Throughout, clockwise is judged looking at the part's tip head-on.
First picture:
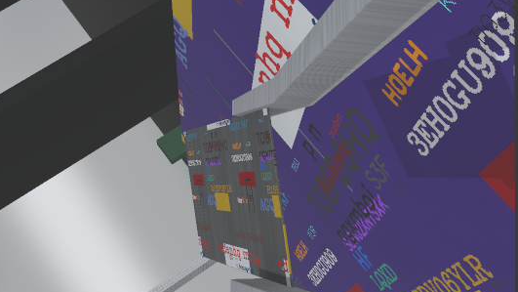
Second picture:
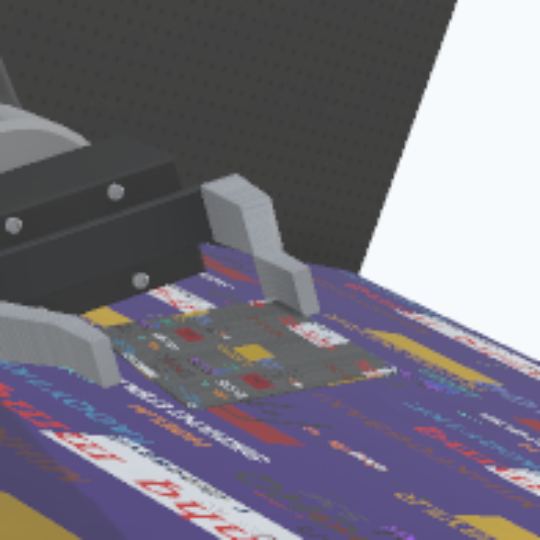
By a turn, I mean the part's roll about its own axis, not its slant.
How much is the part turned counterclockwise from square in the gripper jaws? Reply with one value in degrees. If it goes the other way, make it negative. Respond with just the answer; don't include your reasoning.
-9
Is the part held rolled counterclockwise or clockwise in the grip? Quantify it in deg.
9 degrees clockwise
